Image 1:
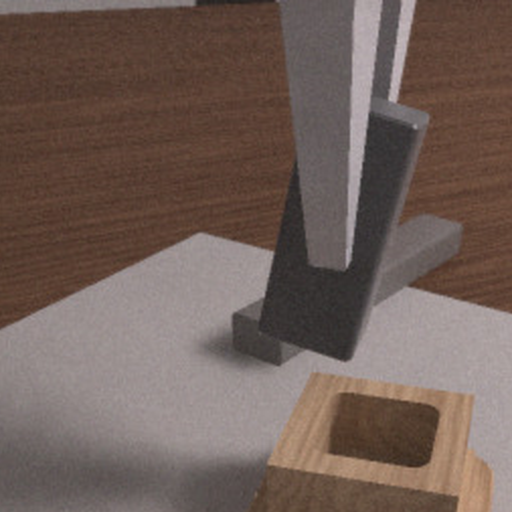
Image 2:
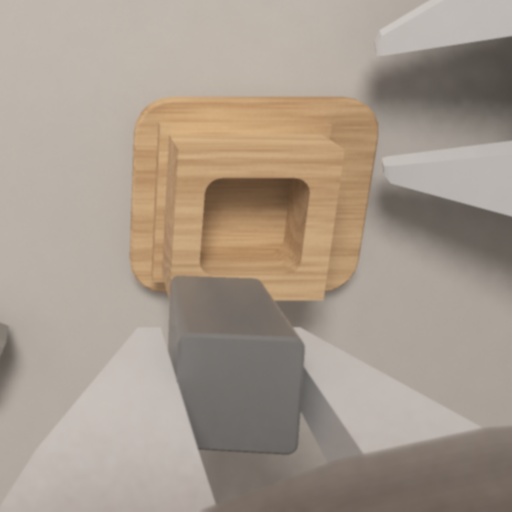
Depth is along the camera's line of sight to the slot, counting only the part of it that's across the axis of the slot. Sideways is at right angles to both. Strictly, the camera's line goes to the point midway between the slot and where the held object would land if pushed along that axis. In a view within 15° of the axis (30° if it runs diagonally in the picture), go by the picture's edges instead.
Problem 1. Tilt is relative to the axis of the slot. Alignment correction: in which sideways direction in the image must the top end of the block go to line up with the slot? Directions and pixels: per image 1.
Left
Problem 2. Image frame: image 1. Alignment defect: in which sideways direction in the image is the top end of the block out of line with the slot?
Right
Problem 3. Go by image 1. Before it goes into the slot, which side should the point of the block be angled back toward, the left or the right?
It should be angled back toward the right.
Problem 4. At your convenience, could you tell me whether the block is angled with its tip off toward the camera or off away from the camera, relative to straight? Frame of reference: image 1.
Toward
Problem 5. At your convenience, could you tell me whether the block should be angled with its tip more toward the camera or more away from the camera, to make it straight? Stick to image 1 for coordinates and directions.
Away
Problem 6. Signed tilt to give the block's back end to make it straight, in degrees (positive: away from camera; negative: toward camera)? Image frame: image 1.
-4°
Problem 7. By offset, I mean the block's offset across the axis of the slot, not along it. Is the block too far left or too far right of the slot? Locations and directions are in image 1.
left
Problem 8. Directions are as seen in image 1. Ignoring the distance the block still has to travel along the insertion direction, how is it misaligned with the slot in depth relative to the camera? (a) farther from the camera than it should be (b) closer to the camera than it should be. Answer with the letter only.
a
